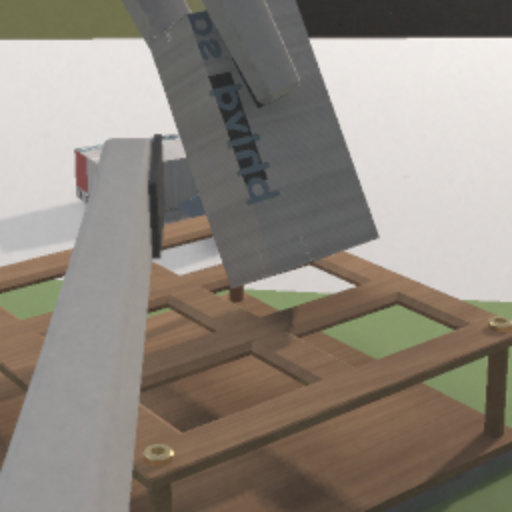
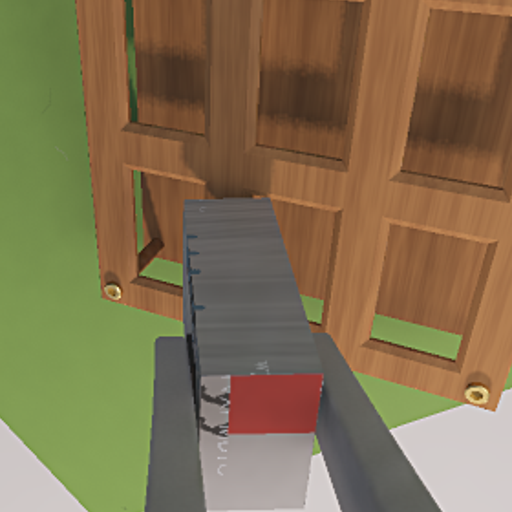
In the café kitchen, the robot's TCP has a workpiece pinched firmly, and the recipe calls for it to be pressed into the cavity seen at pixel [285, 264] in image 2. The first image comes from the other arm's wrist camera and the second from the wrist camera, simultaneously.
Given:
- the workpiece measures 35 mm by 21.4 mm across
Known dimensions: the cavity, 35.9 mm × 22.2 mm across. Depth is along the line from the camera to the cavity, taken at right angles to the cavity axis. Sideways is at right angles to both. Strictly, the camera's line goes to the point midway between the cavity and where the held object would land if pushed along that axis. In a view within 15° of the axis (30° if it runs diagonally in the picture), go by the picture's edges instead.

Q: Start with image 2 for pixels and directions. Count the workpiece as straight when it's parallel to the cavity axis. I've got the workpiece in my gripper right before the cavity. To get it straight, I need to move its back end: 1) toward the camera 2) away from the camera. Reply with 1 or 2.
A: 2

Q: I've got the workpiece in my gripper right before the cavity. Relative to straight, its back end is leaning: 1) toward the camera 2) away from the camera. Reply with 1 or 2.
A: 1

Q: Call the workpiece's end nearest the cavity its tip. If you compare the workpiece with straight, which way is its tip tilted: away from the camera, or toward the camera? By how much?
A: Away from the camera, 16.2 degrees

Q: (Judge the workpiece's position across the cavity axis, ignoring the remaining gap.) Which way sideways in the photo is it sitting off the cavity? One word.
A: left

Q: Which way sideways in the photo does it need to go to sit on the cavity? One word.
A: right

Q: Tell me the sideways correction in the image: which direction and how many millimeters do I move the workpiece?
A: Right, 13.7 mm

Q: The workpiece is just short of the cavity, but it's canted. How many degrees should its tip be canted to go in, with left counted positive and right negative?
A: -23.8°
